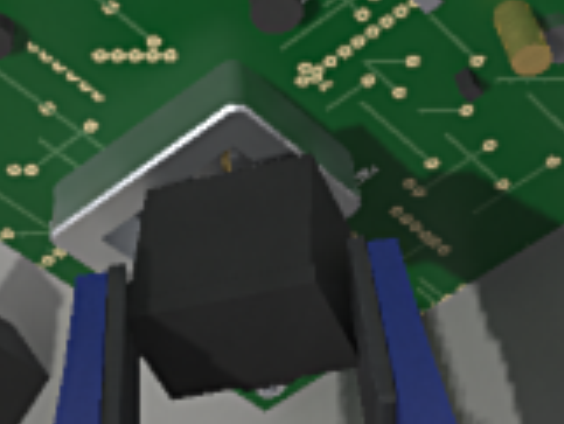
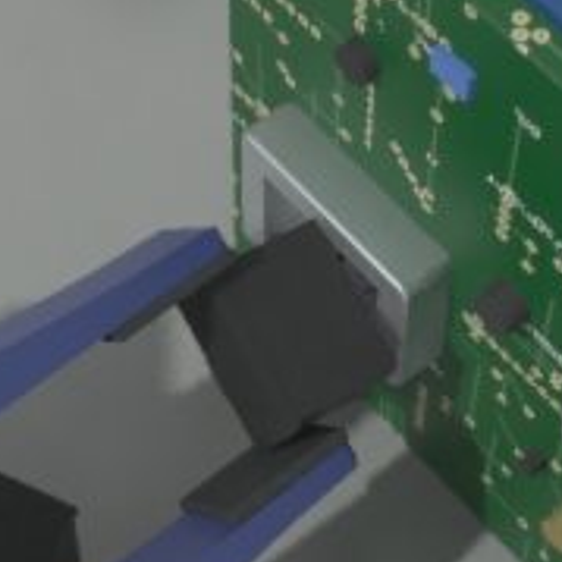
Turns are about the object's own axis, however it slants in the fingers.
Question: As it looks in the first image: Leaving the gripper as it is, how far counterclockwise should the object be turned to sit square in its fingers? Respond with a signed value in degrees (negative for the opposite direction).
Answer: -18
